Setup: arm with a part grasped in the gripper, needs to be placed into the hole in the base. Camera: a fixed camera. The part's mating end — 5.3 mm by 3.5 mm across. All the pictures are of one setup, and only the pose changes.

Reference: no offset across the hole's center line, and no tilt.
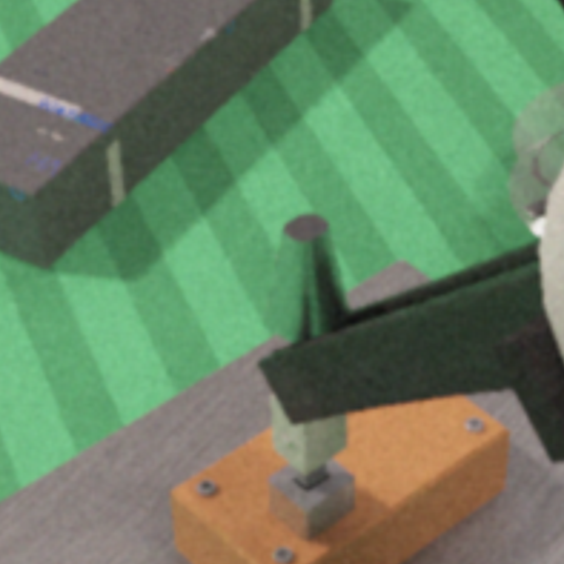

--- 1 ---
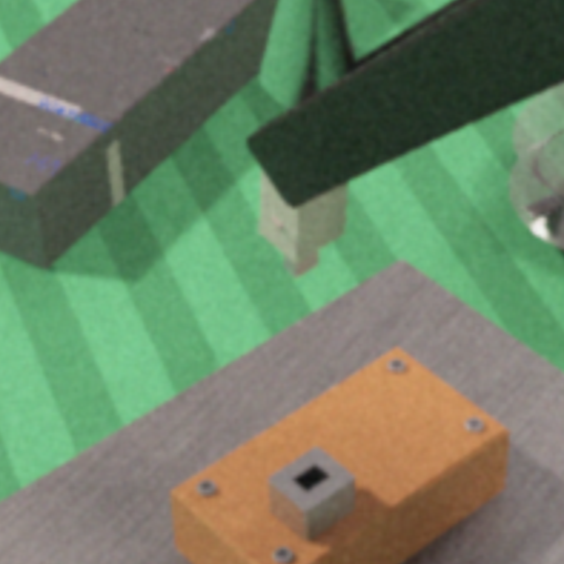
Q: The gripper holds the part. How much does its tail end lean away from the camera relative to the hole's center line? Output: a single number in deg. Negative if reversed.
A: -7
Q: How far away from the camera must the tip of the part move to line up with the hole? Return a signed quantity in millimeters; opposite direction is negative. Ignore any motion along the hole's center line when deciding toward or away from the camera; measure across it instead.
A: -0.6
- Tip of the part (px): (300, 266)
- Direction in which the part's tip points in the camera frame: [-0.04, 0.60, 0.80]
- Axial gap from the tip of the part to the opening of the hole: 55.4 mm

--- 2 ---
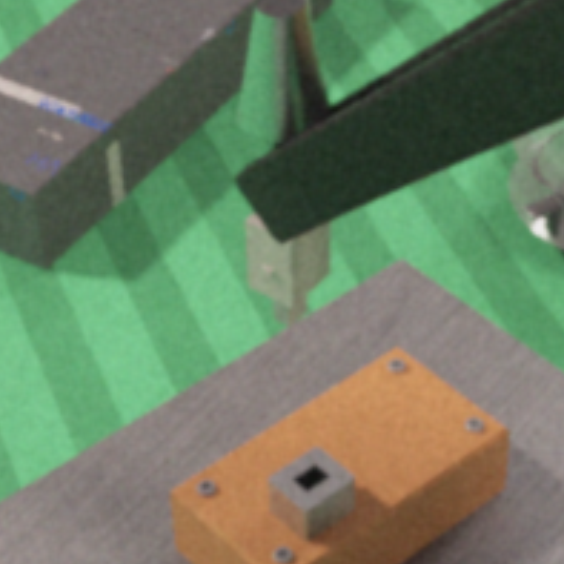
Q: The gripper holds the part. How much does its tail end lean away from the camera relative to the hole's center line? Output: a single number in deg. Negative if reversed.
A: 0
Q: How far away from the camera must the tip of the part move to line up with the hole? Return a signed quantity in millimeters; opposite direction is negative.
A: 2.8
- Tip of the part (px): (291, 316)
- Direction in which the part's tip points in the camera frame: [0.01, 0.69, 0.72]
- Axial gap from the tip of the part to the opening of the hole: 46.7 mm

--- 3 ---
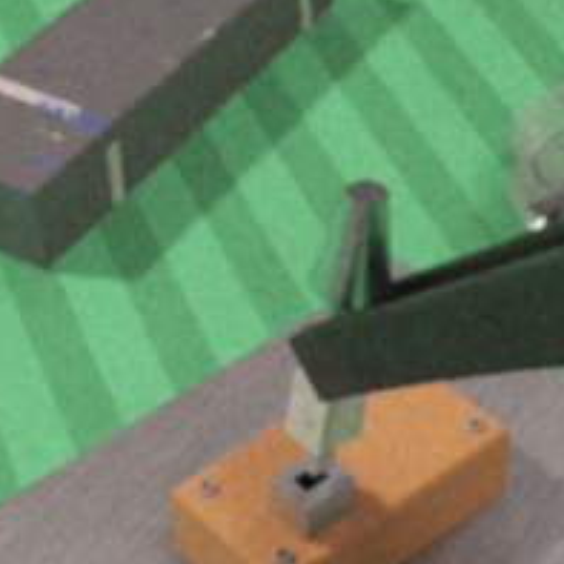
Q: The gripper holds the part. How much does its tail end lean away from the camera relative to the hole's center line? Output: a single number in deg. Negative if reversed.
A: 6
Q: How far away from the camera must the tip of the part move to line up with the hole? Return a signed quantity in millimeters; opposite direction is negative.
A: 0.9
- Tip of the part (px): (316, 466)
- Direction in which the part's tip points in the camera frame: [-0.14, 0.75, 0.64]
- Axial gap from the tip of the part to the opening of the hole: 4.3 mm

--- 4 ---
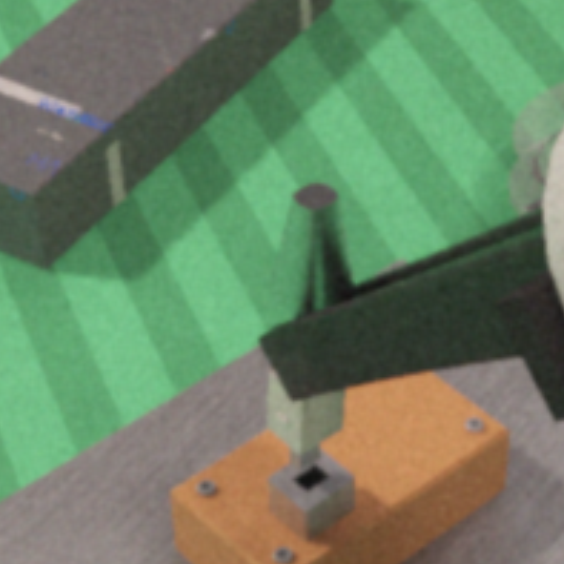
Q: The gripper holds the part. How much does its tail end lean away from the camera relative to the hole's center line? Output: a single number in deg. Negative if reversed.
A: 2
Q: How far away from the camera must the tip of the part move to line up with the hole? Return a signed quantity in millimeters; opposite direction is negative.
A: -0.4
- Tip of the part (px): (304, 460)
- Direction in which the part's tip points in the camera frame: [-0.04, 0.72, 0.70]
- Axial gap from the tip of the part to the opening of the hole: 5.0 mm

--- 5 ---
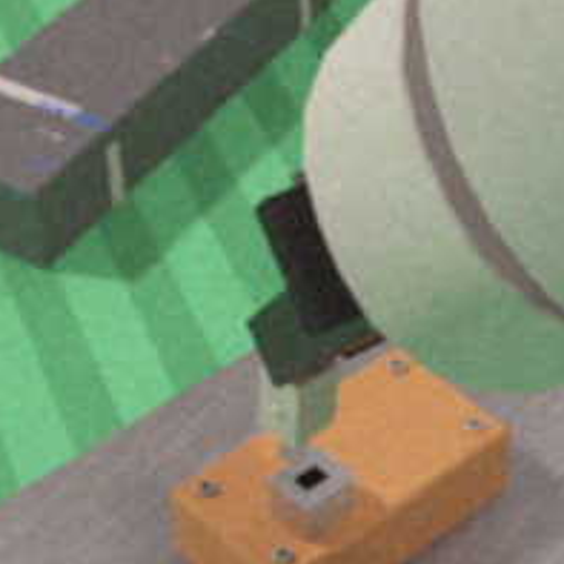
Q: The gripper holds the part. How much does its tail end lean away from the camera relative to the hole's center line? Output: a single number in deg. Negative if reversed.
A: 4
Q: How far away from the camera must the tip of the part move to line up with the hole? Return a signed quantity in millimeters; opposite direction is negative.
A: 3.8
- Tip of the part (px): (293, 456)
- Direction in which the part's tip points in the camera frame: [-0.07, 0.74, 0.67]
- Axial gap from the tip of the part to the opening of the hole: 10.7 mm

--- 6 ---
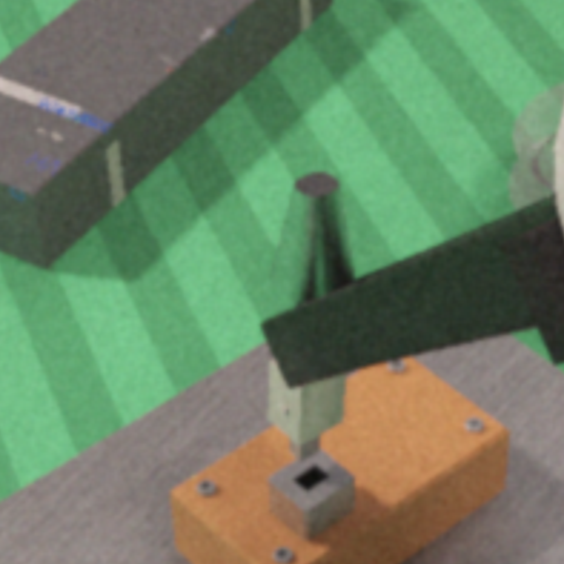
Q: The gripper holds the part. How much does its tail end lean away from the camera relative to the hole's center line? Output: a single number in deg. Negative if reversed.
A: 3
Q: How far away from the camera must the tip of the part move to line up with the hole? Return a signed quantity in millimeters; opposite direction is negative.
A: -2.5
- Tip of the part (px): (304, 452)
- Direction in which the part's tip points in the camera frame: [-0.04, 0.73, 0.68]
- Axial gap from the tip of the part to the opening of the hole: 5.0 mm
